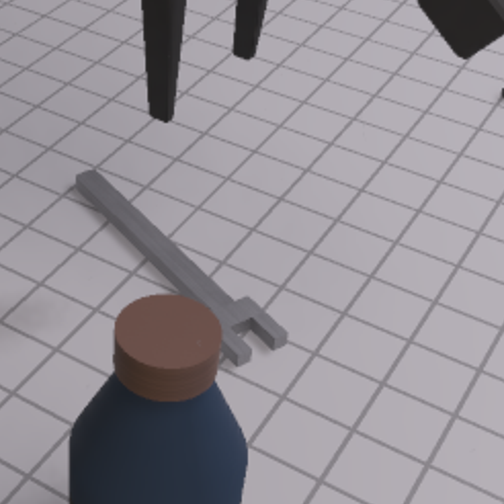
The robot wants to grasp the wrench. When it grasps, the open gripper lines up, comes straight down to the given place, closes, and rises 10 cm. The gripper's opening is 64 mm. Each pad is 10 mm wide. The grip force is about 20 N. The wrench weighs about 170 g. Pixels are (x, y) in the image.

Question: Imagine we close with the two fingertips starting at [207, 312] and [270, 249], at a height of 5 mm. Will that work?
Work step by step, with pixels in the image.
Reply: Way in: a finger hits the wrench at [214, 311].
Answer: No
